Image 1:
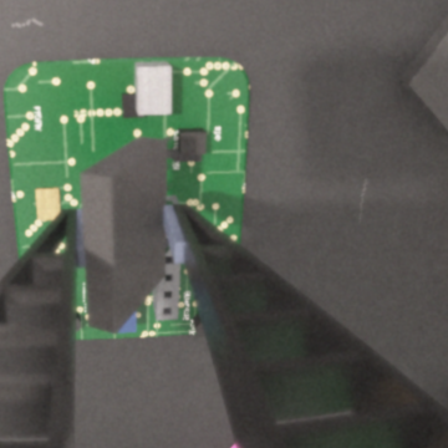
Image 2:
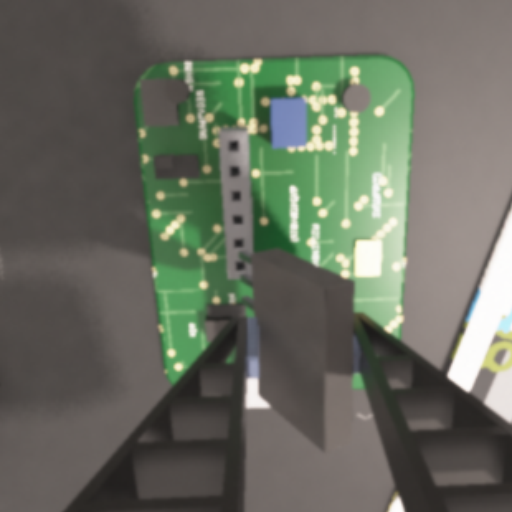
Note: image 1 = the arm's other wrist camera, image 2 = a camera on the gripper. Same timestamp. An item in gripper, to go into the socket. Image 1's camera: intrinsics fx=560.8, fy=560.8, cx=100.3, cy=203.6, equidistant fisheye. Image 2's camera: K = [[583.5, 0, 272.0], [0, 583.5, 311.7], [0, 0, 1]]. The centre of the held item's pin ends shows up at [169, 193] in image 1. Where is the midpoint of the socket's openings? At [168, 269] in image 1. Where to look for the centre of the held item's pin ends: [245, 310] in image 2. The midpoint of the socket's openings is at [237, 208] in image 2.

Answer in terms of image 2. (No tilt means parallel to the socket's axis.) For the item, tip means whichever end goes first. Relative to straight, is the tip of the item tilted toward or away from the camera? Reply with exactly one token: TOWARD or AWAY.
AWAY

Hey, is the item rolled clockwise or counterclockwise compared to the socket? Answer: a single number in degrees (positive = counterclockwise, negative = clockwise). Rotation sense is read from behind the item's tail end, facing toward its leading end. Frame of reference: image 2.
0.2

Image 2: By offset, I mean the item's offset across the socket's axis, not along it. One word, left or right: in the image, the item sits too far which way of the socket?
right

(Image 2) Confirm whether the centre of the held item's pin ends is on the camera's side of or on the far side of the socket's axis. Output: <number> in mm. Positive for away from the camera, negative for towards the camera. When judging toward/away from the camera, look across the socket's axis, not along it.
21.4

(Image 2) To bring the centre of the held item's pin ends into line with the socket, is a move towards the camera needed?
yes

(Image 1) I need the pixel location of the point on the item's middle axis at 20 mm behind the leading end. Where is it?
[132, 228]

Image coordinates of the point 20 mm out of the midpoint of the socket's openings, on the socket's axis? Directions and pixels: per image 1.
[180, 314]

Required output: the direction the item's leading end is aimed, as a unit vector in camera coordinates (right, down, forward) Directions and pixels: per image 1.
[0.47, -0.36, 0.81]

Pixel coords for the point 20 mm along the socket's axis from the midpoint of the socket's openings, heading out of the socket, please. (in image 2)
[233, 232]

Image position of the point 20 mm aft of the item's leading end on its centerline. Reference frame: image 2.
[294, 342]

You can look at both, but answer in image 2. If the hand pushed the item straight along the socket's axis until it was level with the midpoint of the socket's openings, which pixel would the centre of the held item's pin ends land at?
[245, 305]

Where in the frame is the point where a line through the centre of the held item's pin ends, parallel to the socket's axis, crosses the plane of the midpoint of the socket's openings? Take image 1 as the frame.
[167, 188]
